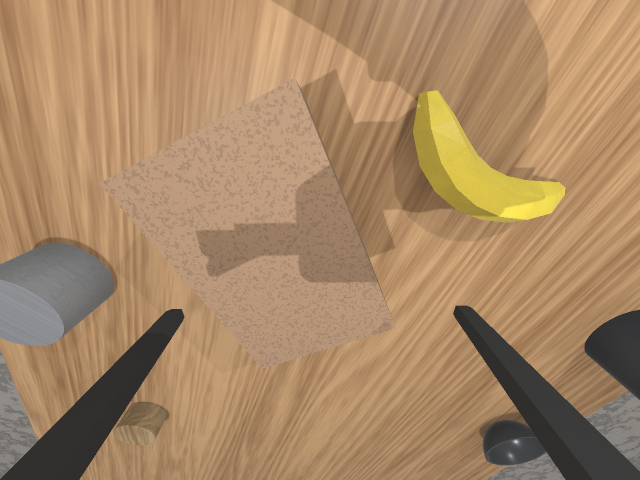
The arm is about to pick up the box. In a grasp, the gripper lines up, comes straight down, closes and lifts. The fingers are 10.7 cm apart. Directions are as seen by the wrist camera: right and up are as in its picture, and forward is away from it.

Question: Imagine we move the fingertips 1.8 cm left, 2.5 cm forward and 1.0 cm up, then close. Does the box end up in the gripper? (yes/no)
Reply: yes

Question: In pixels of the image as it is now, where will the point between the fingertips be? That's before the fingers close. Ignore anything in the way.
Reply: [282, 275]
